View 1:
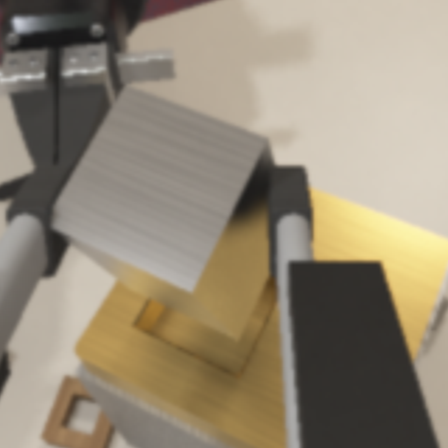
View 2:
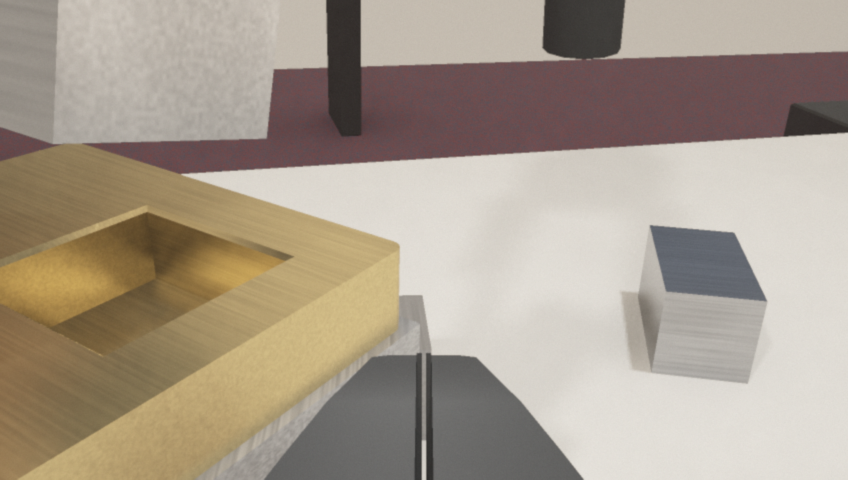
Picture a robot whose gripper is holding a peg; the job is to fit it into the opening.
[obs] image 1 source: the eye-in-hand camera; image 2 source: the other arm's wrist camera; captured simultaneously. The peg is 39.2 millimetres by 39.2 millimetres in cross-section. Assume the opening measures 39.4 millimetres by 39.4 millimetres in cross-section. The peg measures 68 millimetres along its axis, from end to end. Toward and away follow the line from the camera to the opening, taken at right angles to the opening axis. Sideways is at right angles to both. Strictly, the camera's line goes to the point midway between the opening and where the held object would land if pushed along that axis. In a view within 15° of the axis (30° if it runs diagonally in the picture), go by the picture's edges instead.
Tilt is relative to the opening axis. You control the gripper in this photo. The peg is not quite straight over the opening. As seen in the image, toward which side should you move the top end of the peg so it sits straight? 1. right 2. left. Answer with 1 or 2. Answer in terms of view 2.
2
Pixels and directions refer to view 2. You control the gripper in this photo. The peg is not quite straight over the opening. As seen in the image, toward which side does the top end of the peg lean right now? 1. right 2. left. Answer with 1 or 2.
1
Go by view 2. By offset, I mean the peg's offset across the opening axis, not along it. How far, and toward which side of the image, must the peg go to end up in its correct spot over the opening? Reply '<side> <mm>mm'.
right 2mm
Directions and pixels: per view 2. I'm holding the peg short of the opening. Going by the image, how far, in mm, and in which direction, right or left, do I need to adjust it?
2 mm, right
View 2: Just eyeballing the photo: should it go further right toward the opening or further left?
It should go further right.
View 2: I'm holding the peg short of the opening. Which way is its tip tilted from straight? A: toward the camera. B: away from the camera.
A
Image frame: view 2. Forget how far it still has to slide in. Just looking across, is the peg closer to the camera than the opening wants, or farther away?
closer
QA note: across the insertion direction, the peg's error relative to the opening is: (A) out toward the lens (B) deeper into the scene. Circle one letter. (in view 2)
A
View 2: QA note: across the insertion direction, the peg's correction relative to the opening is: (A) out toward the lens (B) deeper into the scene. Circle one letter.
B
